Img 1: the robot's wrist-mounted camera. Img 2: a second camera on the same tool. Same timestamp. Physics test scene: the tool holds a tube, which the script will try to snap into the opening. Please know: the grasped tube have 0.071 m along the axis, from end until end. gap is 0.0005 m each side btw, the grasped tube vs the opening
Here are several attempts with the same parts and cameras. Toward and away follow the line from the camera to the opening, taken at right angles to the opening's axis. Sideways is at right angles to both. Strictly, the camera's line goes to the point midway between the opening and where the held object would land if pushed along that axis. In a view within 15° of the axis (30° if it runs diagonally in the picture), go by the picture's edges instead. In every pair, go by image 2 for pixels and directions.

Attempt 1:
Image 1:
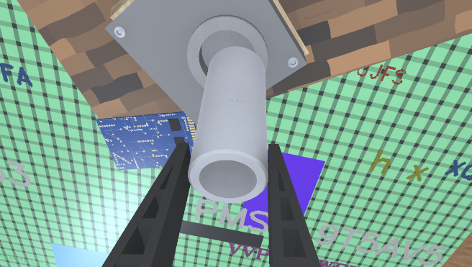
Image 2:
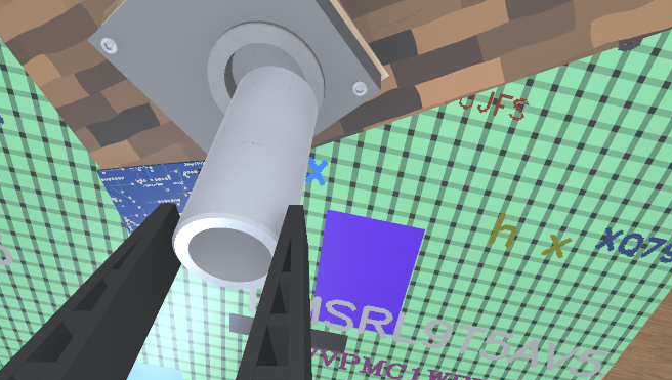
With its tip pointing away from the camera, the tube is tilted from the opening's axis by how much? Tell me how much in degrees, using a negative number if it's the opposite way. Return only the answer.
-6
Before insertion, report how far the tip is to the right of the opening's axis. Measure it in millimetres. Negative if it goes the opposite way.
6
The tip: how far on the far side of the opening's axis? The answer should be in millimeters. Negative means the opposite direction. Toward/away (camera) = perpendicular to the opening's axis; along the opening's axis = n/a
0

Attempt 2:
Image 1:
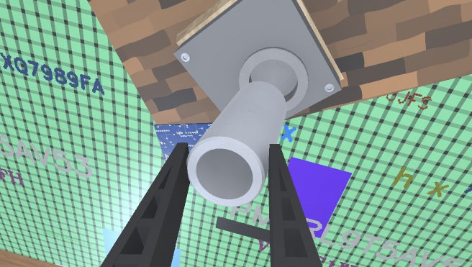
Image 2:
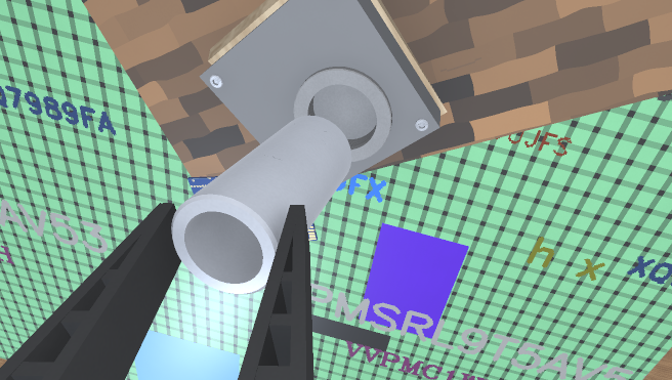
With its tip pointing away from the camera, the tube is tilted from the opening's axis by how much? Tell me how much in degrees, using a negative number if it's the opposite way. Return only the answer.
7
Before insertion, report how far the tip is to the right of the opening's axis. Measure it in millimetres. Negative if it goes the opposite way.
-5
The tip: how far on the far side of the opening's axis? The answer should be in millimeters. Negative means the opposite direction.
2

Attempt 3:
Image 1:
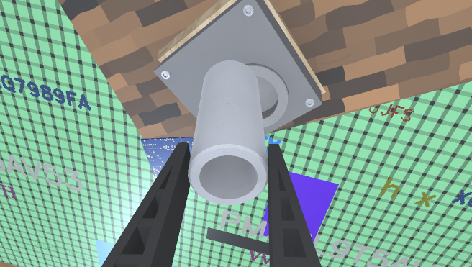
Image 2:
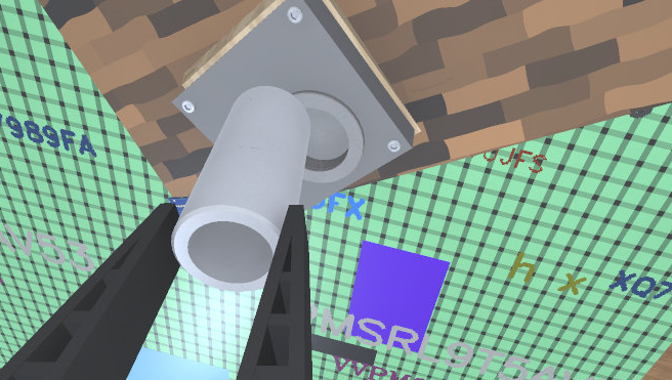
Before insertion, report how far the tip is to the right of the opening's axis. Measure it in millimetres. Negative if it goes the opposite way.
-17
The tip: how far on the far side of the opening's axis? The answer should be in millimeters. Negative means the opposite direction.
-10

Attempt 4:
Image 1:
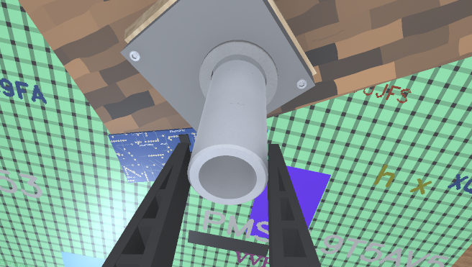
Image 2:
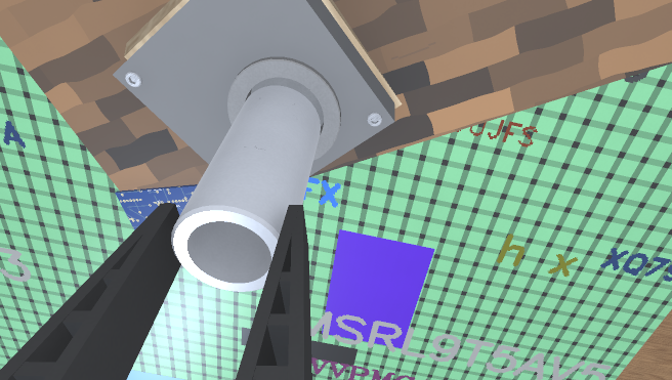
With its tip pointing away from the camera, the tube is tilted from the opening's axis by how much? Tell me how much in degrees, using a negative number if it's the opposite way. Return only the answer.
0
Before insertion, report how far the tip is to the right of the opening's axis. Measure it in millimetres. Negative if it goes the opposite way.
0
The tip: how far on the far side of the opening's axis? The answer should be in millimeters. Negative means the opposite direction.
0

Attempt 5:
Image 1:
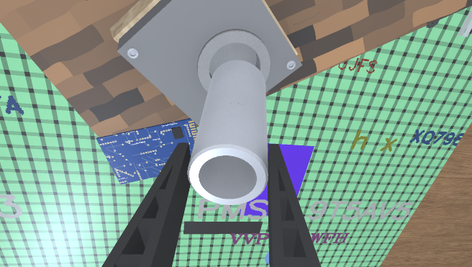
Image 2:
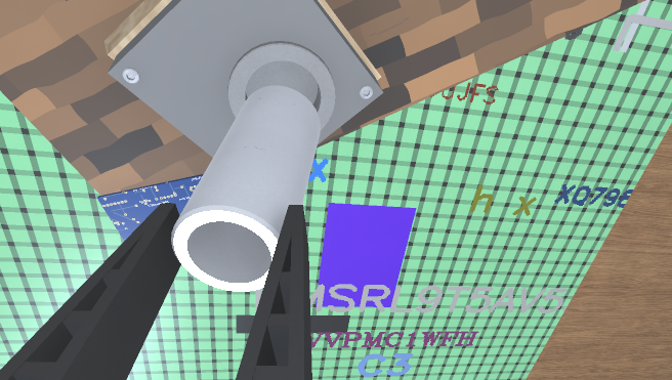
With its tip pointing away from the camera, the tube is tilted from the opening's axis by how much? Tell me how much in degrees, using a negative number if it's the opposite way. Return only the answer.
2
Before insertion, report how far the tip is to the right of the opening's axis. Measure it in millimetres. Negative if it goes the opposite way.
-2
